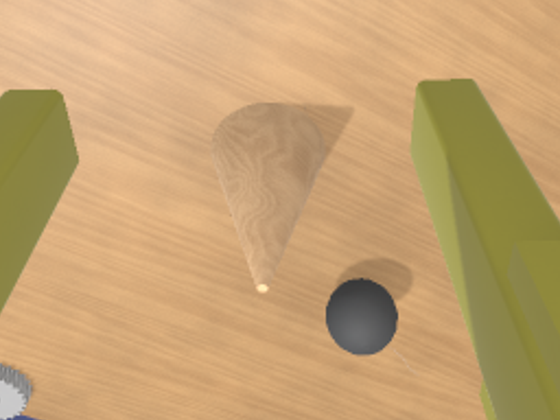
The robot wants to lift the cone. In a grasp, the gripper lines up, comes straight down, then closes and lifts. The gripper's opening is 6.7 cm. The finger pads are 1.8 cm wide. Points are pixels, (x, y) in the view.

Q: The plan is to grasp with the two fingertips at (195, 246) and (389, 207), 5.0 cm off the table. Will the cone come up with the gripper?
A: Yes
